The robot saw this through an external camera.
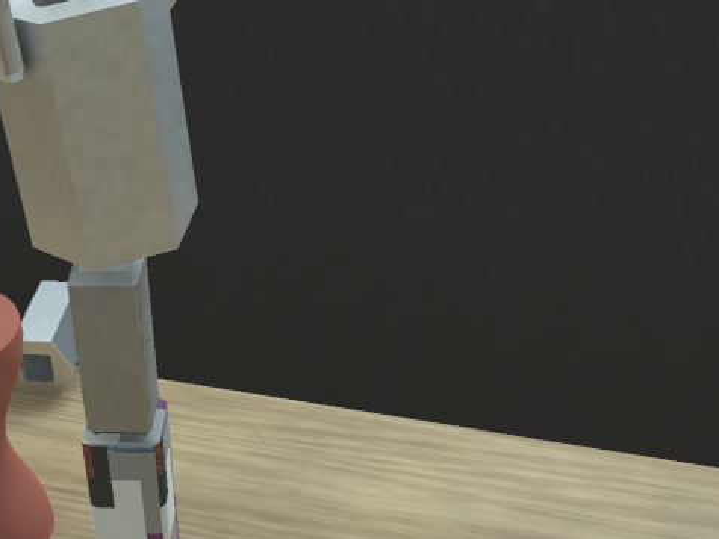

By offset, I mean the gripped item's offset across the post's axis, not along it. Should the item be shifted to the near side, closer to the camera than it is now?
No
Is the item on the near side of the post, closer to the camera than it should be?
Yes
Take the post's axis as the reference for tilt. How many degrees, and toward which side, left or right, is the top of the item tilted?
4 degrees, left
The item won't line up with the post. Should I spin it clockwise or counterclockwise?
Spin it 23° clockwise.
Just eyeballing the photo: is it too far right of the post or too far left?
It's too far right.
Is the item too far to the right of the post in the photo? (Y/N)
Y
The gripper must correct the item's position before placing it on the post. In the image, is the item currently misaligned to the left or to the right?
To the right
